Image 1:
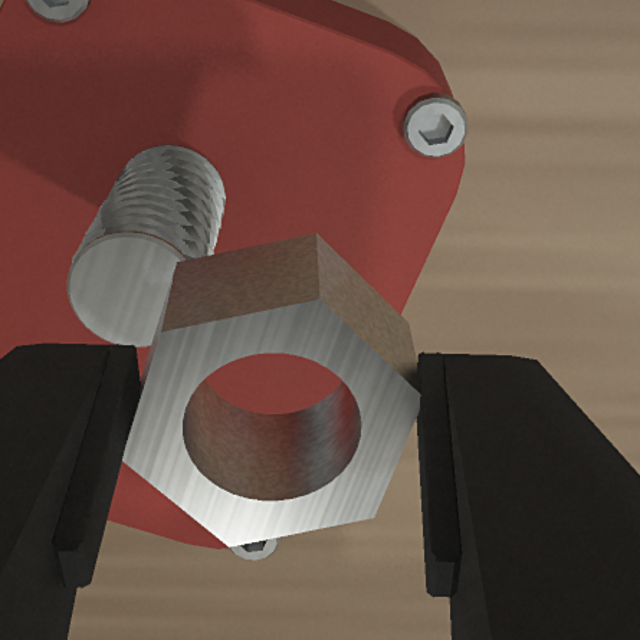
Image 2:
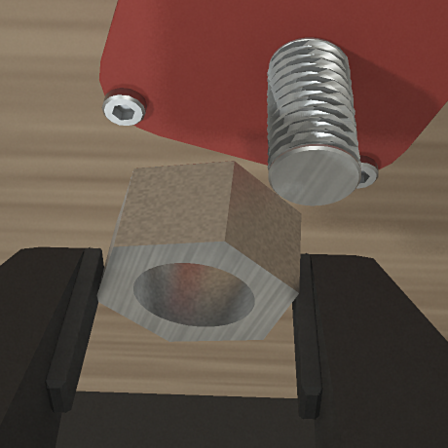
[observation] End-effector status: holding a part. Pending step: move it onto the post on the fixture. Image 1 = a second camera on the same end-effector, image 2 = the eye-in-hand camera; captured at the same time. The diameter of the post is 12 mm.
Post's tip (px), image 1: [131, 293]
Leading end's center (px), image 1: [274, 348]
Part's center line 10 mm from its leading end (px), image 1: [272, 427]
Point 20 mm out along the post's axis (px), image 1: [71, 442]
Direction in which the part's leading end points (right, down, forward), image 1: [-0.05, -0.35, 0.94]
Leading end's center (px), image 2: [206, 217]
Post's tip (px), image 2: [314, 179]
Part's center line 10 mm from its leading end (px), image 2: [194, 295]
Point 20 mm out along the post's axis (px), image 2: [323, 331]
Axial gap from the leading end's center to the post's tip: 6.9 mm
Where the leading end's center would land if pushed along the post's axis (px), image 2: [210, 171]
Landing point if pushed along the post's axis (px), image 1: [280, 304]
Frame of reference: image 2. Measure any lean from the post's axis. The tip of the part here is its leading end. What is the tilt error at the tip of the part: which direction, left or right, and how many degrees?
Right, 3°
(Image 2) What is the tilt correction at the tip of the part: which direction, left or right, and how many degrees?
Left, 3°
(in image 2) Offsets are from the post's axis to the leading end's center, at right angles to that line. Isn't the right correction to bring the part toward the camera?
No
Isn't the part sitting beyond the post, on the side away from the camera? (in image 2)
No
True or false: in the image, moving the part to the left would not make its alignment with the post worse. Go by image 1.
True
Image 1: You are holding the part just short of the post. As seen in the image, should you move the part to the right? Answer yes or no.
No
